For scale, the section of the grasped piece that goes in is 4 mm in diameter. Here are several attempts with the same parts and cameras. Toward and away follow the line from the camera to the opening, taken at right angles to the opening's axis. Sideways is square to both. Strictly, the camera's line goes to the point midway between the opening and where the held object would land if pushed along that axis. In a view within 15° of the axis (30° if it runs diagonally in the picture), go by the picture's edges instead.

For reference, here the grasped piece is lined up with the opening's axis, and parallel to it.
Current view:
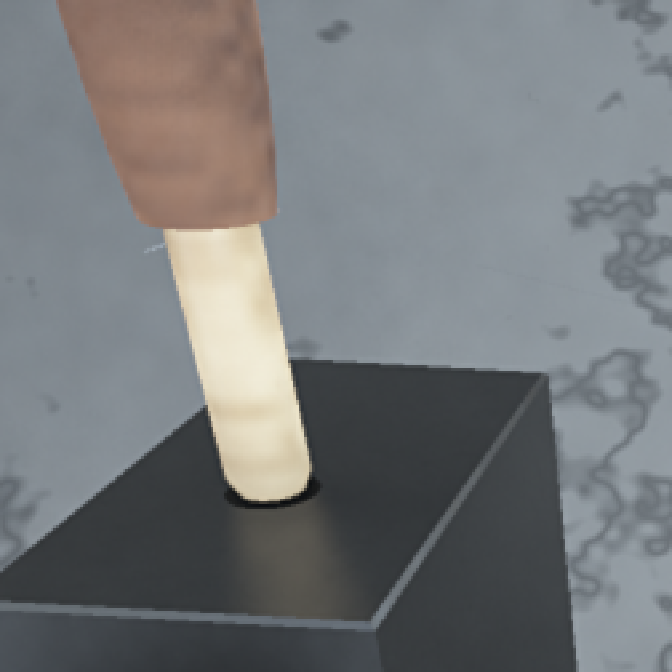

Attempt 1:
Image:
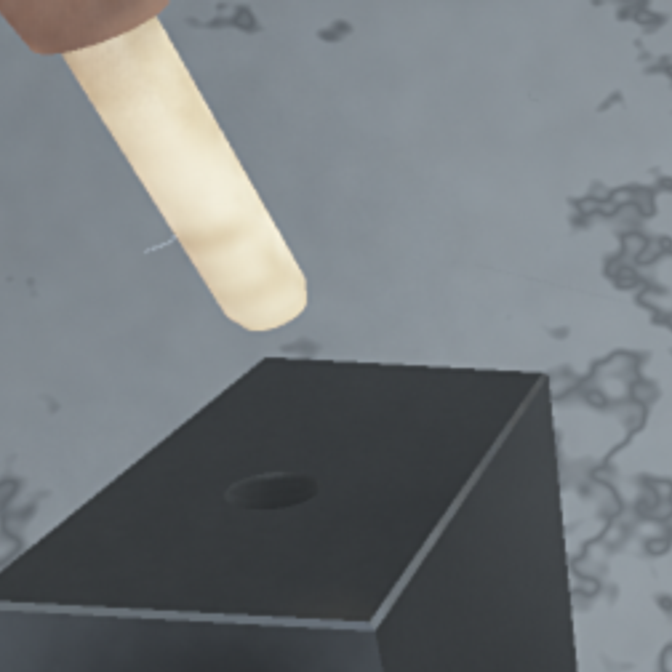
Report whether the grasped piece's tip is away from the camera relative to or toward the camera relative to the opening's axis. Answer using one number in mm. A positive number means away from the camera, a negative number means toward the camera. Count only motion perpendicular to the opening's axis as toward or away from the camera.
+0.6
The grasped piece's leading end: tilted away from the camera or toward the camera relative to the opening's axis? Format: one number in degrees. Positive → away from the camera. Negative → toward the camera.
+8
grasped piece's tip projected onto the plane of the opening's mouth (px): [311, 481]
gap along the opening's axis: 8.6 mm

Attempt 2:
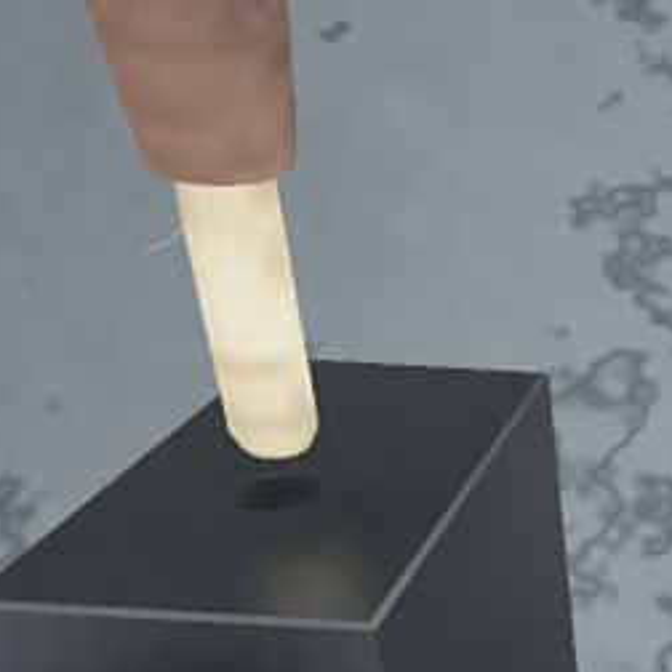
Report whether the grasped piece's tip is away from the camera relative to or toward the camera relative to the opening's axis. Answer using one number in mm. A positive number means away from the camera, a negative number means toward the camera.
-1.2
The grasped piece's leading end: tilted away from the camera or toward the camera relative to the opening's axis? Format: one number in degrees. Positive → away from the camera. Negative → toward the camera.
+7
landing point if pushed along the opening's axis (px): [289, 498]
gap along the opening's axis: 3.0 mm

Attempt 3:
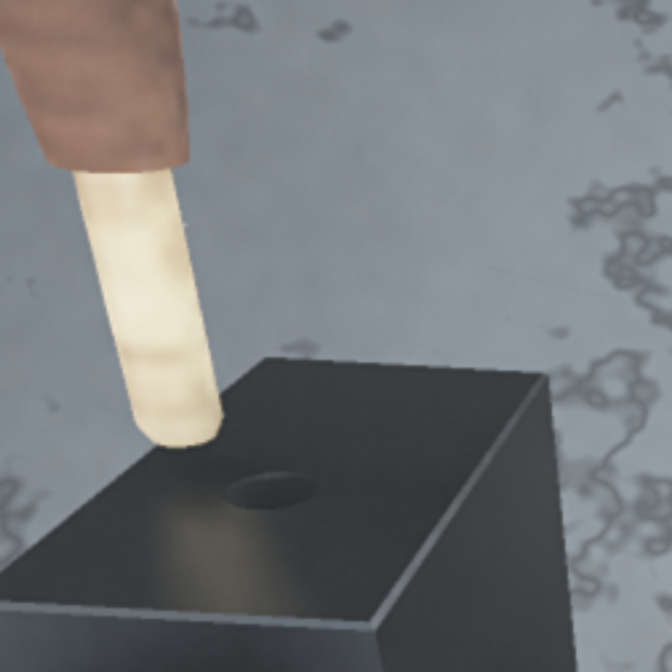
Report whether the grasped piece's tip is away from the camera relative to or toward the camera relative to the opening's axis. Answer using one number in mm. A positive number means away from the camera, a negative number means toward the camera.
+4.3
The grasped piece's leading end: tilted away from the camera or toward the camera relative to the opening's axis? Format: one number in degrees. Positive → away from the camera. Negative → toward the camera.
+1
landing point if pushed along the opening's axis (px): [192, 467]
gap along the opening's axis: 1.8 mm

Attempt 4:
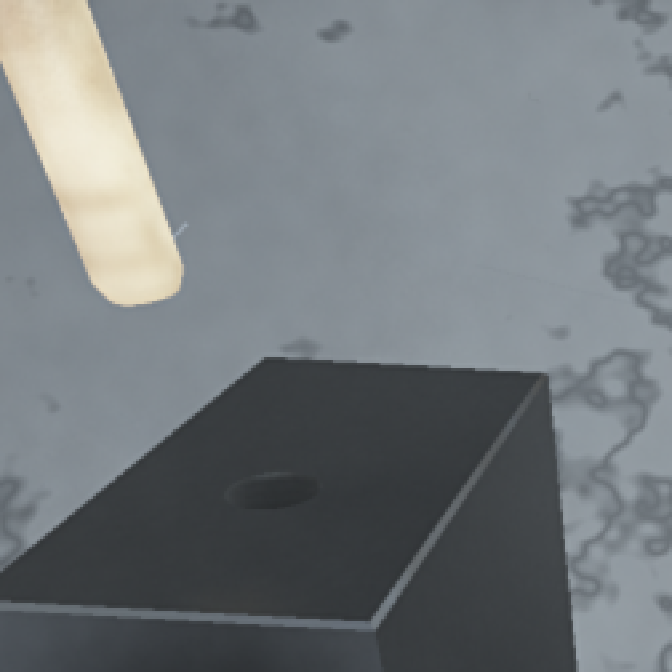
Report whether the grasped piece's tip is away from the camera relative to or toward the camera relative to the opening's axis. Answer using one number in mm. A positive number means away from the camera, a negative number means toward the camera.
+3.5
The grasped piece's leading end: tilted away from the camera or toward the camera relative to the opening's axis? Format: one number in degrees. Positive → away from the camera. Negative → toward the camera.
+1
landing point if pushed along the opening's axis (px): [193, 473]
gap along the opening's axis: 9.2 mm

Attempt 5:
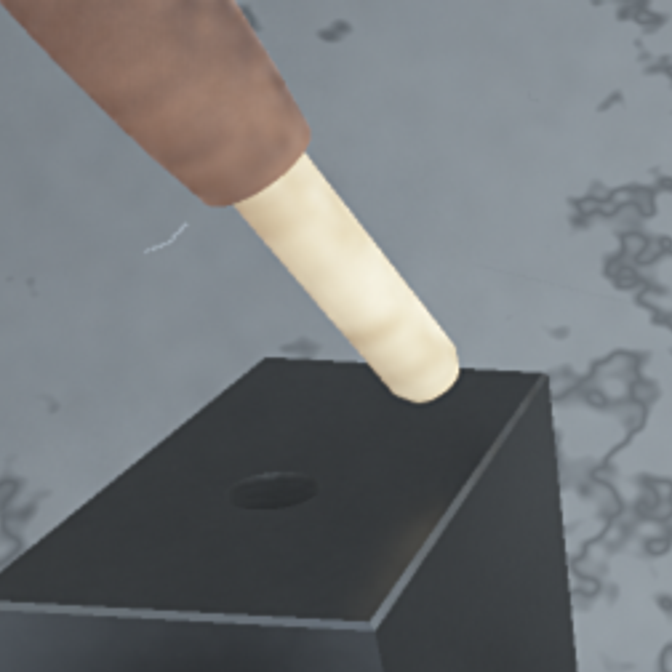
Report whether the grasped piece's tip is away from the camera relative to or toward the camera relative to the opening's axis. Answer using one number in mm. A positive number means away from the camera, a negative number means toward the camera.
+2.8
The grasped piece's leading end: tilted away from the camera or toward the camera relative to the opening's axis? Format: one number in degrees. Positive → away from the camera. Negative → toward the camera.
+12
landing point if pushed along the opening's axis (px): [443, 451]
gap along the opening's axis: 4.0 mm

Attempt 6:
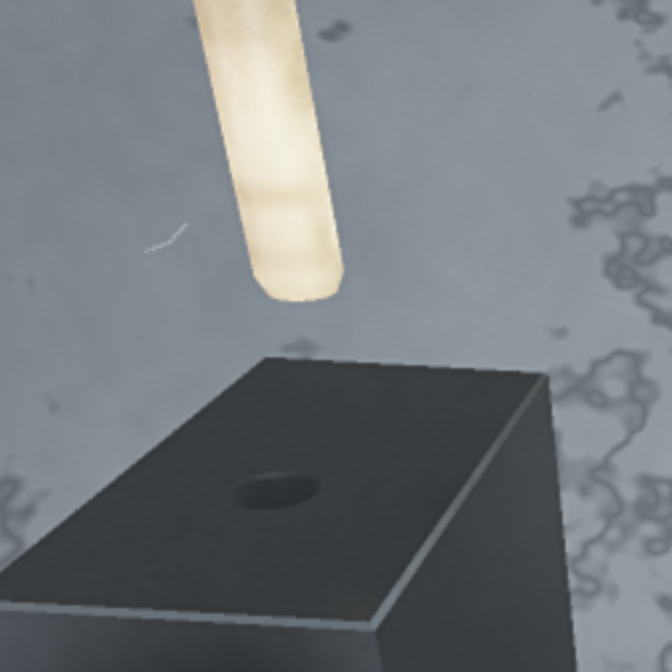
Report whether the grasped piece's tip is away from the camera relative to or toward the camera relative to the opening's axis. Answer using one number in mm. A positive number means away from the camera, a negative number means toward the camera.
+1.1
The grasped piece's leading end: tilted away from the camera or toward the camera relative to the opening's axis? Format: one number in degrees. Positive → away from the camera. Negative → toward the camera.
0
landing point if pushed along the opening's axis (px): [339, 473]
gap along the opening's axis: 9.4 mm

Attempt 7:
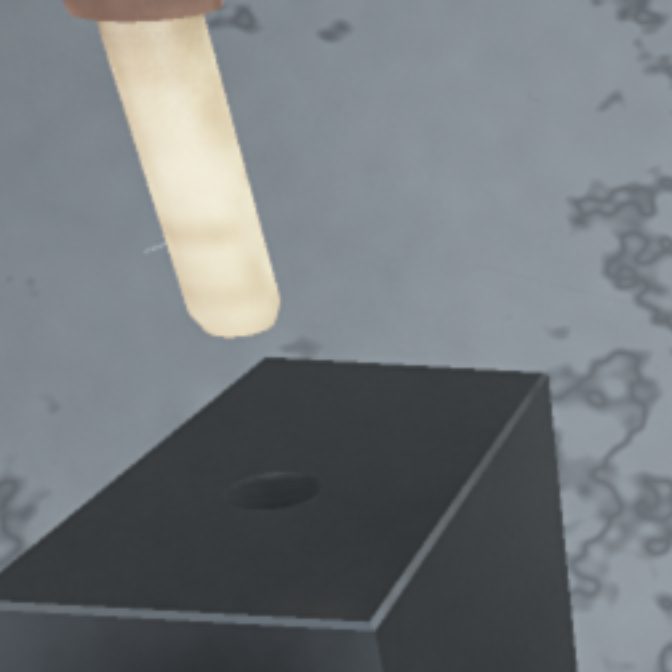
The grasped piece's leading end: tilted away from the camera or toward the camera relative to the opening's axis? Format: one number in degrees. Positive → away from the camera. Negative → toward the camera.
+4
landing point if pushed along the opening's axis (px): [278, 490]
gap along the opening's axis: 8.4 mm
